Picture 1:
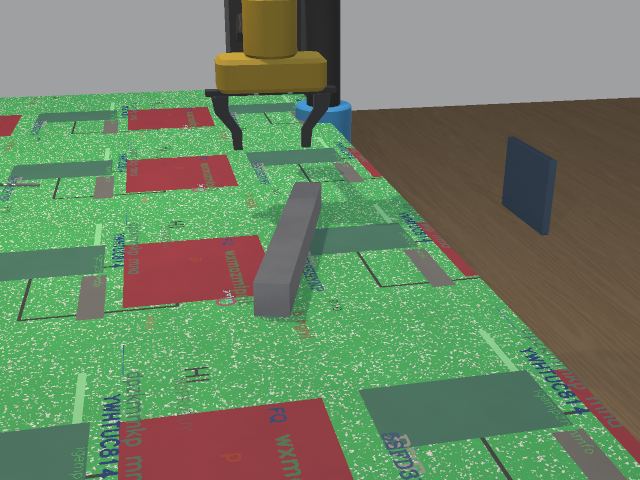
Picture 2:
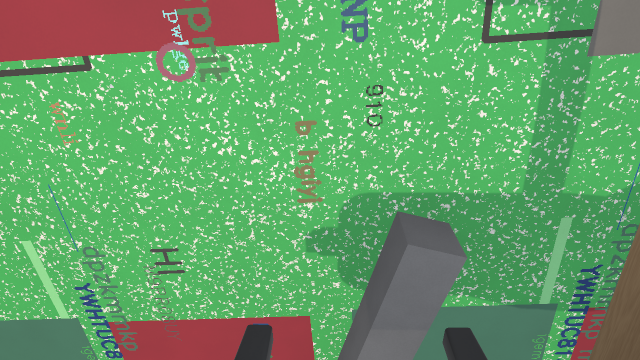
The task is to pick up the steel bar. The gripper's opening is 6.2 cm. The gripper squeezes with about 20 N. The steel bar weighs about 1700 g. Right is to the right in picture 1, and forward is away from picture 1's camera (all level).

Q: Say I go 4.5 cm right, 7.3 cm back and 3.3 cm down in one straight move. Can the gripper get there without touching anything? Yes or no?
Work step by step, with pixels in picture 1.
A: Path of the gripper's tip: (272, 147) to (315, 200)
Height above the table: 7.1 cm to 3.8 cm
Nothing is in the way.
Answer: Yes
